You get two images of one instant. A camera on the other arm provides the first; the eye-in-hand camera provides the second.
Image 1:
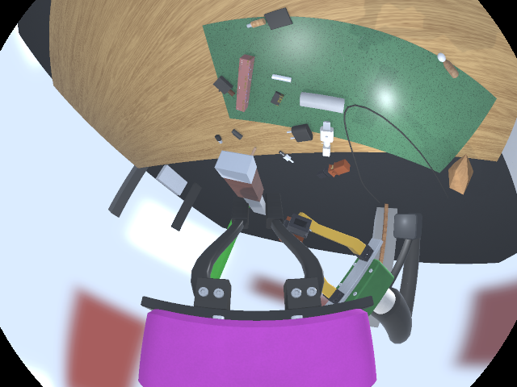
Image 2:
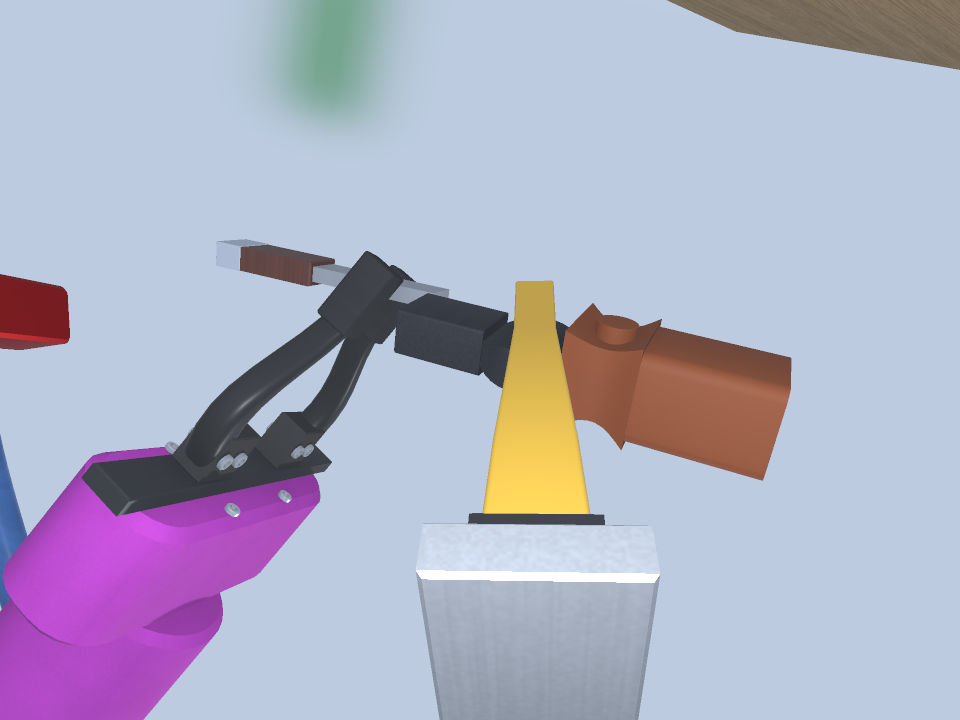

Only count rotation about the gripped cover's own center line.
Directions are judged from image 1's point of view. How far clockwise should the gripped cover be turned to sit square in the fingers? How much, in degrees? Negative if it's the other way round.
17
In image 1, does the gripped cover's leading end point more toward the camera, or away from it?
toward
